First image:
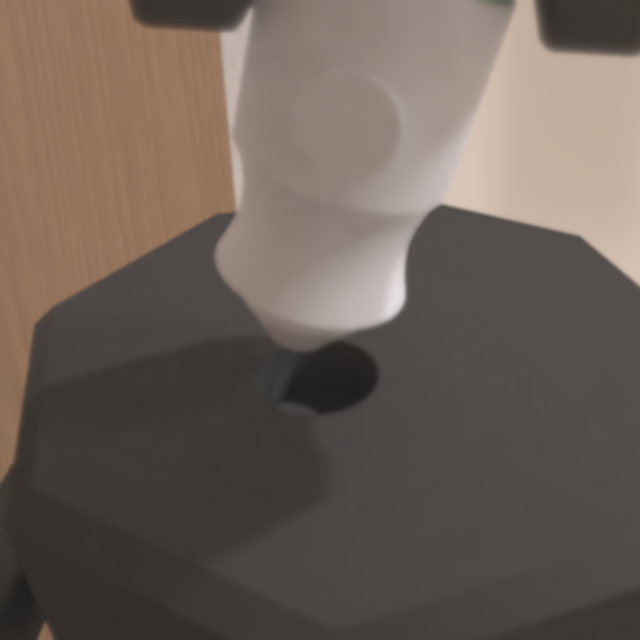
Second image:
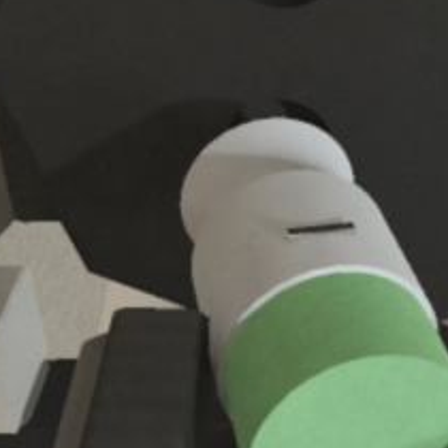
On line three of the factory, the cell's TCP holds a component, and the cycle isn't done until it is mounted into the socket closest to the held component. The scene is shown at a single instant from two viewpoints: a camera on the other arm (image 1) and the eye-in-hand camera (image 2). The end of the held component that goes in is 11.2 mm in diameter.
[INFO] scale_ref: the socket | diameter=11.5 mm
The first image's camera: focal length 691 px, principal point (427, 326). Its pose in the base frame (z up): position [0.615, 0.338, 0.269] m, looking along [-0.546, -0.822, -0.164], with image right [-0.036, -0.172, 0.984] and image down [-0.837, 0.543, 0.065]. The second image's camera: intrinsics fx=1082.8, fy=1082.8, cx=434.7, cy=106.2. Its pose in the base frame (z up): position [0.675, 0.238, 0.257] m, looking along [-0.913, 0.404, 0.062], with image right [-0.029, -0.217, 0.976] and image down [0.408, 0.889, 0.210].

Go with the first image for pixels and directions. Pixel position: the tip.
(296, 332)

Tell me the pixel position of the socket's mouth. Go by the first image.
(317, 374)

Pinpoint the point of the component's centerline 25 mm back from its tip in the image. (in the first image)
(370, 56)

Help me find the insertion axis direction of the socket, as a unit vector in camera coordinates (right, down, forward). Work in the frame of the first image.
[-0.05, 0.83, 0.56]

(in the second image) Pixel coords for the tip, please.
(256, 162)

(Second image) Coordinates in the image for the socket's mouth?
(277, 150)

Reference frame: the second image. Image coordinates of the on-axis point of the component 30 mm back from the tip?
(326, 349)

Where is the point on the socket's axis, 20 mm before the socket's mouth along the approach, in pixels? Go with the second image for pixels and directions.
(260, 258)

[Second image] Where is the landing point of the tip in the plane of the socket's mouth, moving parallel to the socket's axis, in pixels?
(260, 143)

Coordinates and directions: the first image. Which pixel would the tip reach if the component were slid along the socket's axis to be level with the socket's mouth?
(299, 368)

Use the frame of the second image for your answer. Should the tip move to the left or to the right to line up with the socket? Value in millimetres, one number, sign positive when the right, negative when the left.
+1.9

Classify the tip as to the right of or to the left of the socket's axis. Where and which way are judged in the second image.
Left

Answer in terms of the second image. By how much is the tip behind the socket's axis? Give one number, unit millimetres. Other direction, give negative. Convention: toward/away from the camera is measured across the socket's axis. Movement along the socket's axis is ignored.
-0.4

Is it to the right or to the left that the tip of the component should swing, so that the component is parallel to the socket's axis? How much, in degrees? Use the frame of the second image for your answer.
Right, 15.0°

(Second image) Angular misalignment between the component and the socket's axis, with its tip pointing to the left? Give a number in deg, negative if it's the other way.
+15.0

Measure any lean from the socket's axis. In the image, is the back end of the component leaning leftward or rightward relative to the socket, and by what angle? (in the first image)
Rightward, 14.9°

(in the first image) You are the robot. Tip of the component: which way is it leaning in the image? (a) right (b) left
b
